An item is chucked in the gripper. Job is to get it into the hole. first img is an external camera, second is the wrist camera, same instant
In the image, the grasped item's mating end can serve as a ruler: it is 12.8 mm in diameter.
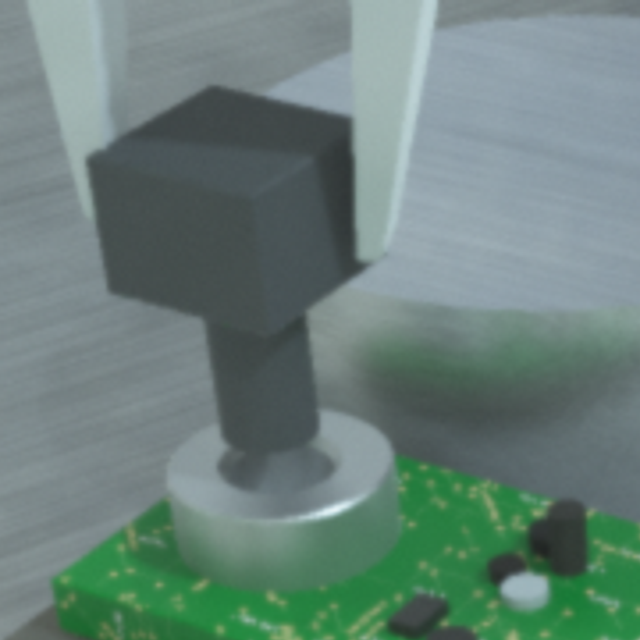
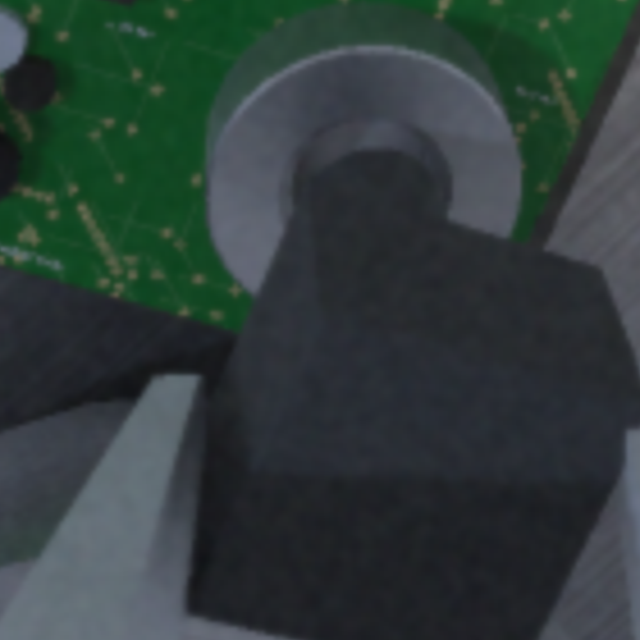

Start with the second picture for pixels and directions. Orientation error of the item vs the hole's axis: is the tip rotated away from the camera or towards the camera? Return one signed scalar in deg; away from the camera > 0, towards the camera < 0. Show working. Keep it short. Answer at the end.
If it were straight, the item would be seen about 30° from end-on
It's seen about 30° from end-on
Its rear end leans 30 - 30 = 0°
So: 0
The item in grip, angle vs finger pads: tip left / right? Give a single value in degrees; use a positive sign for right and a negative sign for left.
-6
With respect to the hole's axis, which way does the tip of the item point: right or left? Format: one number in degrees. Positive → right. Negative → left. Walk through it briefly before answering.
Tip at [373, 212]
30 mm back along its center line: [406, 422]
If it were straight, that would be at [406, 422]
The difference has a component of 0.0 px left
At about 13.83 px/mm, that's 0.0 / 13.83 = 0.0 mm
Its rear end leans asin(0.0 / 30) = 0° that way
So: 0
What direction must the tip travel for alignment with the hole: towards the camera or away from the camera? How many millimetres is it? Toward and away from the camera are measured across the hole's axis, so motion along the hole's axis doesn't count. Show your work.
The second picture: tip at [373, 212], hole at [365, 193]
The first picture: tip at [270, 429], hole at [280, 462]
Let g be the gap along the axis, d the offset away from the second picture's camera, and s the offset to the right in the second picture
s ≈ 0.5 mm
In the second picture it looks 1.7 mm out along the axis: 0.49 g + 0.87 d = 1.7
In the first picture it looks 4.3 mm out along the axis: 0.87 g + 0.48 d + 0.09 s = 4.3
Solving: g = 5.5 mm, d = -1.2 mm
So: Away, 1.2 mm
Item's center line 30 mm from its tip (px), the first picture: [240, 213]
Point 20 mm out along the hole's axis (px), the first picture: [261, 323]
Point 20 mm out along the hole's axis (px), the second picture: [384, 316]
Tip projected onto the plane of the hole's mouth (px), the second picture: [369, 182]
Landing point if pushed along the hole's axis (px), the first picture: [275, 466]
